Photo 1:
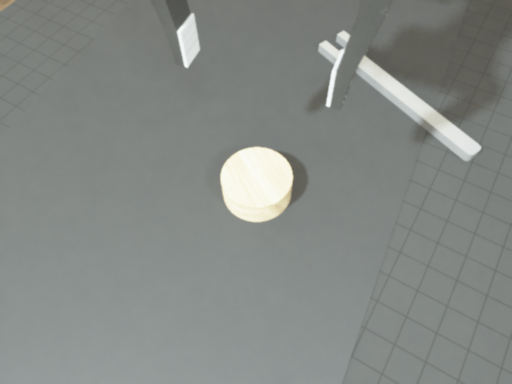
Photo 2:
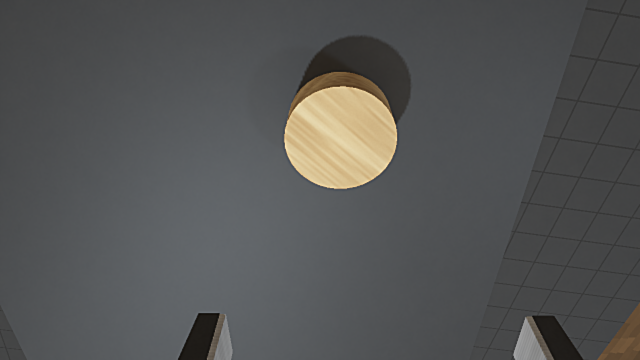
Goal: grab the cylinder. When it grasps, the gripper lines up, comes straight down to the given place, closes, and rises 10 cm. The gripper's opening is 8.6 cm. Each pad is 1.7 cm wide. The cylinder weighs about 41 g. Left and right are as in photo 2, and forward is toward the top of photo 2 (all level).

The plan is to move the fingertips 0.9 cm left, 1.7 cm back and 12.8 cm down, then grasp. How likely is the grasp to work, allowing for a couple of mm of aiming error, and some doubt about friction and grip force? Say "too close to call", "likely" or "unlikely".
too close to call

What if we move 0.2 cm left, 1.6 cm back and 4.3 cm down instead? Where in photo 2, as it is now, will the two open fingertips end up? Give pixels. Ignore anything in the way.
(250, 271) and (463, 272)

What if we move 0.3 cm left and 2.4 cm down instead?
(234, 276) and (483, 278)
